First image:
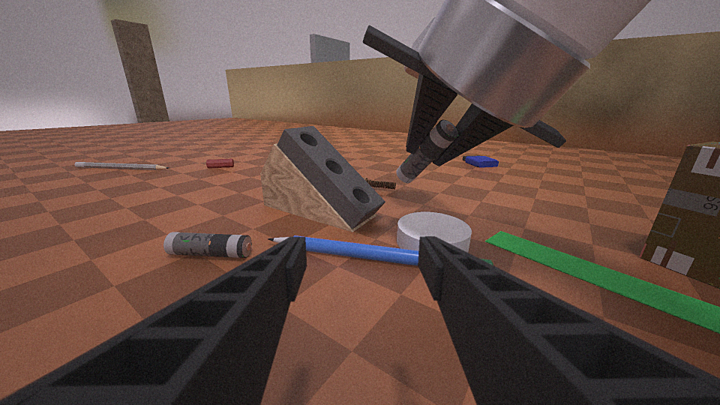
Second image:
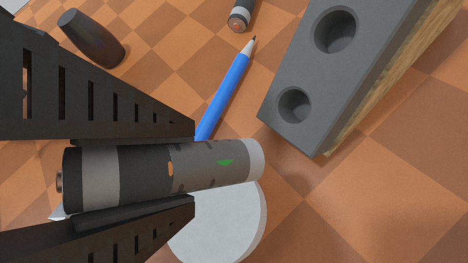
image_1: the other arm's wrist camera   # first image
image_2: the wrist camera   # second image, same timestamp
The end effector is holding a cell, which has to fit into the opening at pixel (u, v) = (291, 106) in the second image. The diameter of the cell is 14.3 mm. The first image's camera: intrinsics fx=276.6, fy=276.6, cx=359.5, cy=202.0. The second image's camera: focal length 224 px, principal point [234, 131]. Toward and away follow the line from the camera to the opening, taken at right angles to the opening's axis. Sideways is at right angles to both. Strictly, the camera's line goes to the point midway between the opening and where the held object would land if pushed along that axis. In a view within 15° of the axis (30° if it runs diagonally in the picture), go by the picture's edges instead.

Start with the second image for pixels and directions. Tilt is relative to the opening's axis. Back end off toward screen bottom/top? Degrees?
Toward screen top, 7°

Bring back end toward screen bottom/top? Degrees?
Toward screen bottom, 7°

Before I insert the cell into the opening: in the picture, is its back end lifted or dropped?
Lifted

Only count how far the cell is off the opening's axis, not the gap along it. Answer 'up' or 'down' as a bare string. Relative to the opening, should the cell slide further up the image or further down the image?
up

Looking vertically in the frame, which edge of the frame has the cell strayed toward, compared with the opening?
The bottom edge

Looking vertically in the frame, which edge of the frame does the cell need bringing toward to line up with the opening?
The top edge

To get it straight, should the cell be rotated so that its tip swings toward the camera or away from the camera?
Away from the camera
